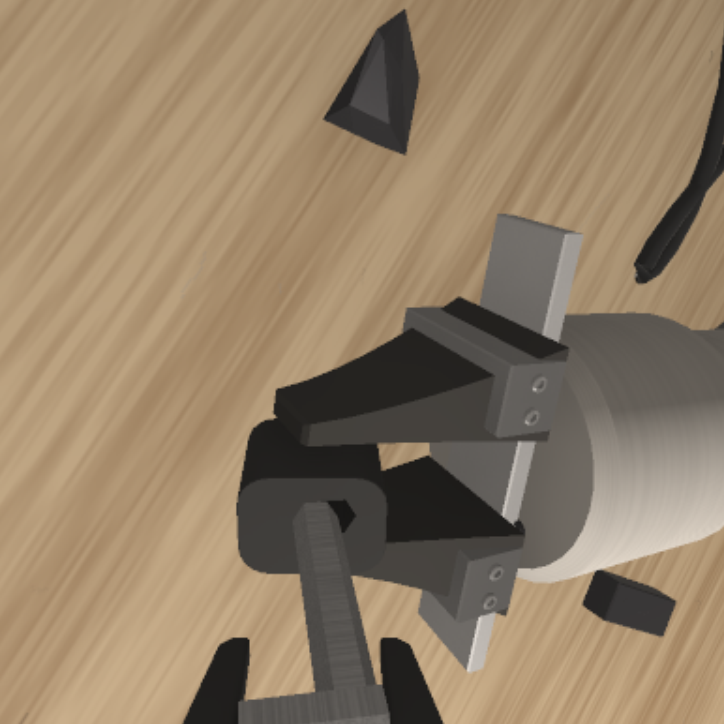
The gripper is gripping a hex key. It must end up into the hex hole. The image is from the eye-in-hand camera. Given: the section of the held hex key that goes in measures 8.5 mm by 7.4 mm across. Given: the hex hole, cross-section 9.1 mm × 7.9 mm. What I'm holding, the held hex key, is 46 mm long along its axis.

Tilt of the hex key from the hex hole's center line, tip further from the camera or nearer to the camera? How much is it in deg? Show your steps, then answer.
If it were straight, the hex key would be seen about 37° from end-on
It's seen about 38° from end-on
Its back end leans 38 - 37 = 1° further from the camera, so its tip points nearer to the camera
So: nearer, 1°
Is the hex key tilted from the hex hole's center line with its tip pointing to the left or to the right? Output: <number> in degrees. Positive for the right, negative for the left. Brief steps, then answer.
Tip at [314, 517]
30 mm back along its center line: [339, 649]
If it were straight, that would be at [314, 649]
The difference has a component of 24.8 px to the right
At about 6.89 px/mm, that's 24.8 / 6.89 = 3.6 mm
Its back end leans asin(3.6 / 30) = 7° that way, so its tip points to the left
So: -7
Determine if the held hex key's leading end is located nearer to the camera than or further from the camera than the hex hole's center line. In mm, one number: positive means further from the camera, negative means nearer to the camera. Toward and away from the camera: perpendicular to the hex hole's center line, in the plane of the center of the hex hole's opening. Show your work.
Tip at [314, 517], hex hole at [333, 515]
Gap along the axis ≈ 6.5 mm
Pushed straight in, it lands at [315, 496]
Its miss has a component of 20.0 px nearer to the camera
Scale that way ≈ 4.32 px/mm
Offset = 20.0 / 4.32 = 4.6 mm
So: -4.6
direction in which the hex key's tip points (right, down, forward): [-0.13, -0.31, 0.94]
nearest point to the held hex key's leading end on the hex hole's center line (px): [334, 537]
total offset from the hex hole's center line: 5.9 mm
